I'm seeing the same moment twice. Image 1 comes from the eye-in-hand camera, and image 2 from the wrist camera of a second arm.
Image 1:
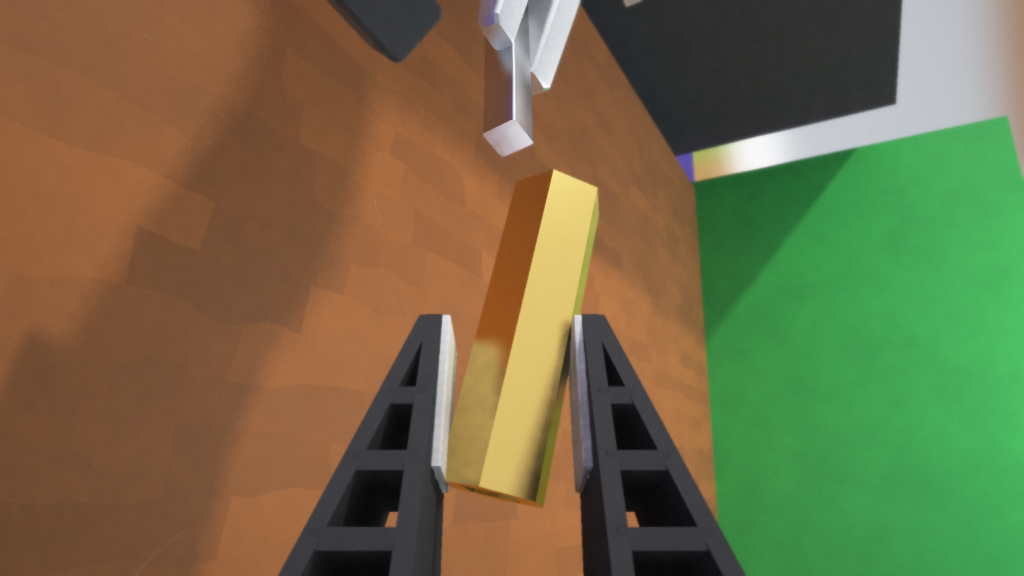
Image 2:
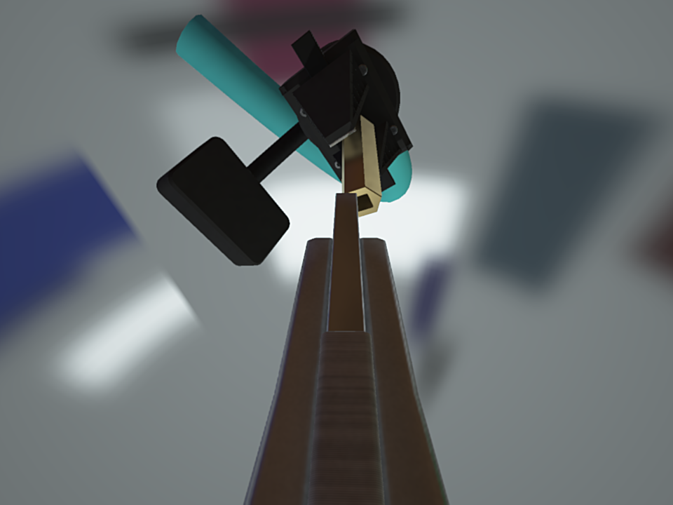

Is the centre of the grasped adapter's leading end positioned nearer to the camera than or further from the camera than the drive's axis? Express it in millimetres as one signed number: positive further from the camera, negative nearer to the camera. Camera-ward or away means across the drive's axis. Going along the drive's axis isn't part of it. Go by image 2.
+6.5
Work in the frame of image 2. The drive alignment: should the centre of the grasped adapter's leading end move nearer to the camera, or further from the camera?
nearer
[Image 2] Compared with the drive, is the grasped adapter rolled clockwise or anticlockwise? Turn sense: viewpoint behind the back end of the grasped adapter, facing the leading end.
clockwise
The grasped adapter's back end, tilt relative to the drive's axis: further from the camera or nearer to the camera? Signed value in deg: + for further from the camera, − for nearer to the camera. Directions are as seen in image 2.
-15
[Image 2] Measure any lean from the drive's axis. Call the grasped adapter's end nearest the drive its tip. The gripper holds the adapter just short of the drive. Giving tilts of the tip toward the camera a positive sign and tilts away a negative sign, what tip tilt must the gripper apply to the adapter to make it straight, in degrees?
+15°
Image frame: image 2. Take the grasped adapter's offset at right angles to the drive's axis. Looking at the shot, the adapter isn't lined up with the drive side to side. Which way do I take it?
Left
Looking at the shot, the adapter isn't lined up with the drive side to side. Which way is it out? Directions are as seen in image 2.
Right
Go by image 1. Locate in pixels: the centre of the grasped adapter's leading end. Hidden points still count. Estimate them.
[558, 196]
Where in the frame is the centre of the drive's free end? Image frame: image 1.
[508, 138]
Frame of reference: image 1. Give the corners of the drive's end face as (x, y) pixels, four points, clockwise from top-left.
[481, 134], [514, 118], [533, 143], [502, 157]
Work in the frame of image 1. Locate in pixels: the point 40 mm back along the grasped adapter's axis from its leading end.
[501, 448]
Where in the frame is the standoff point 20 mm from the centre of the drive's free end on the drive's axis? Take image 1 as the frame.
[508, 234]
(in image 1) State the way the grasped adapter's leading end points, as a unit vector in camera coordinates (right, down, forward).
[0.22, -0.89, 0.40]
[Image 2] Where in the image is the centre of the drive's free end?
[346, 202]
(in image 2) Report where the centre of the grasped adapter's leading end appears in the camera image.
[361, 203]
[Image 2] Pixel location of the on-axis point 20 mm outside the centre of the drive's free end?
[346, 176]
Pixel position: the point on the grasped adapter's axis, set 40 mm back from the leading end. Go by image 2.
[358, 138]
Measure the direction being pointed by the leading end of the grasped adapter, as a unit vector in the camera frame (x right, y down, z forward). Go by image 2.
[-0.02, 0.78, -0.63]
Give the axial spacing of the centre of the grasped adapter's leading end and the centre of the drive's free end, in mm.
11.7 mm
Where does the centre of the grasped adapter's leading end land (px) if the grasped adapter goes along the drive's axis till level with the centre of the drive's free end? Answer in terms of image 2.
[362, 220]
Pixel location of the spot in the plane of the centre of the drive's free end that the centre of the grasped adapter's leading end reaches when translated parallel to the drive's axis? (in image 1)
[555, 143]
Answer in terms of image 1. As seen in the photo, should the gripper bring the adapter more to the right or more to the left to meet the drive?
It should bring it more to the left.
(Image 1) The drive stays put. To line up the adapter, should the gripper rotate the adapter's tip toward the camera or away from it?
Rotate the tip 7° away from the camera.
